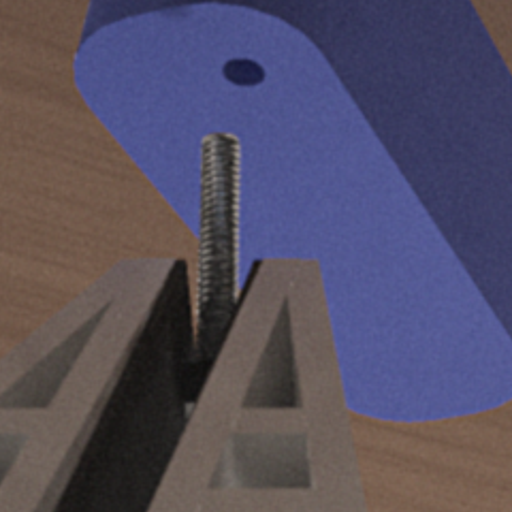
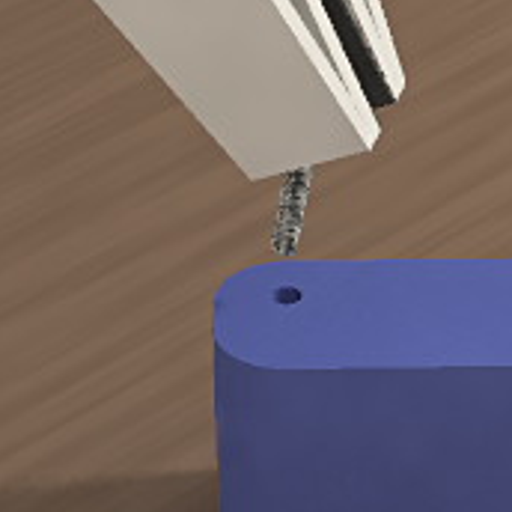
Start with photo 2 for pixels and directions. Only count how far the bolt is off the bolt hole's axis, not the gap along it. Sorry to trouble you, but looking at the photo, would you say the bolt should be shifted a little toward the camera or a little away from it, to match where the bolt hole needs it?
away
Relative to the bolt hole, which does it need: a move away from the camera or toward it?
away
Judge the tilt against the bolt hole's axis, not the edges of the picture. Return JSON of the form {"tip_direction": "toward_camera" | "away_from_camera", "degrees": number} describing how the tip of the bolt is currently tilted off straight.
{"tip_direction": "toward_camera", "degrees": 3}
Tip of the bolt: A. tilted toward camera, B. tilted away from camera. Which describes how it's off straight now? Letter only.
A
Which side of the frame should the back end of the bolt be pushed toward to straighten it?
Left
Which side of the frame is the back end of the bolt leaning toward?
Right
